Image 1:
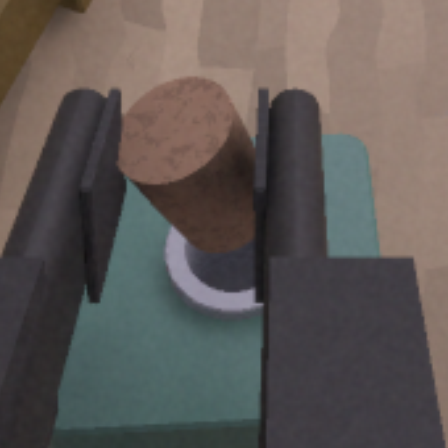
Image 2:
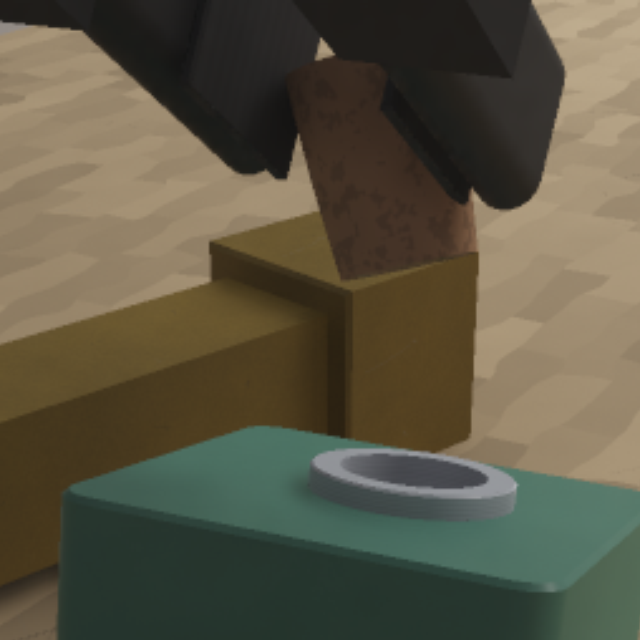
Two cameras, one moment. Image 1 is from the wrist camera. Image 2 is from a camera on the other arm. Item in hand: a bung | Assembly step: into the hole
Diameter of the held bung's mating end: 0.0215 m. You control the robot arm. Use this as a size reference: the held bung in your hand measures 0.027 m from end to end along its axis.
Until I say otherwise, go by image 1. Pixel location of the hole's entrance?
[235, 246]

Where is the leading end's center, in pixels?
[227, 208]

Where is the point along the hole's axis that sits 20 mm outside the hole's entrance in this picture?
[232, 194]

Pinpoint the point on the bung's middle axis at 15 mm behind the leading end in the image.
[198, 165]

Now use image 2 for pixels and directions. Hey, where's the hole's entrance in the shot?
[414, 470]

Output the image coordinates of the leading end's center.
[409, 266]

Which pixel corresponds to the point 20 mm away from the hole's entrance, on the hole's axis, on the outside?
[429, 332]

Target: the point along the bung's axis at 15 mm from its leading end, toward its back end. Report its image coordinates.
[386, 152]

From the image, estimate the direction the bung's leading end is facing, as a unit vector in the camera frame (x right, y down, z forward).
[0.20, 0.95, 0.24]

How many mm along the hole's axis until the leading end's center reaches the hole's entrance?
29.6 mm

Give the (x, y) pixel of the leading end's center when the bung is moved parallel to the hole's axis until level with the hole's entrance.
[387, 480]

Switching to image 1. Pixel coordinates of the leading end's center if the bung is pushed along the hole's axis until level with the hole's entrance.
[231, 286]

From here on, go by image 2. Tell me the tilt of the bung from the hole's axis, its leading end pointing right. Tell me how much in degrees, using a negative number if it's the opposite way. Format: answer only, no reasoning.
18

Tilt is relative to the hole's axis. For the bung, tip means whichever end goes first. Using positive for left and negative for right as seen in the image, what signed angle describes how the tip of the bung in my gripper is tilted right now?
-18°

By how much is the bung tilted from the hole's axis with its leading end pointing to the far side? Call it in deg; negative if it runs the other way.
-7

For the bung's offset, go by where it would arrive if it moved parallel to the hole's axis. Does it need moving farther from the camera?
Yes.

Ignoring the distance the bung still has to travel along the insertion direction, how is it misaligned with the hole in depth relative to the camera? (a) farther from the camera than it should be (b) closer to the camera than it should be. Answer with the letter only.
b

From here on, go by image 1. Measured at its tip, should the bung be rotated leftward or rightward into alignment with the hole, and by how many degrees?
Leftward, 19°
